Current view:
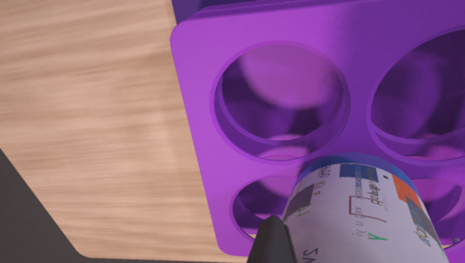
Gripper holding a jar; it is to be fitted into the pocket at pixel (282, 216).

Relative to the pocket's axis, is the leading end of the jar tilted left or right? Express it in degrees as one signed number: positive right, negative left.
9.3

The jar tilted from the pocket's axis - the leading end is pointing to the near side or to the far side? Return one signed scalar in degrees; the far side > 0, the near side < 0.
15.5

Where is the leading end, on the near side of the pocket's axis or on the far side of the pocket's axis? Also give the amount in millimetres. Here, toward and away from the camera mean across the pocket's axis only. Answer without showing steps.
18.1 mm to the near side

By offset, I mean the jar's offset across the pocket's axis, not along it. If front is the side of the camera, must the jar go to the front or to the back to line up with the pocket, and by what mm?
To the back, 18.1 mm.
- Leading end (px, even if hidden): (351, 206)
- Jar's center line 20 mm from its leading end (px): (351, 230)
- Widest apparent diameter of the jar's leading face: 121 px
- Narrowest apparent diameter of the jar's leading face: 96 px
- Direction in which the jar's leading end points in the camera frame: [0.37, -0.30, 0.88]
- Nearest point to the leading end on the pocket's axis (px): (281, 230)
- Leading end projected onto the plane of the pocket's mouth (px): (348, 191)
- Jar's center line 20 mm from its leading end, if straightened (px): (360, 240)
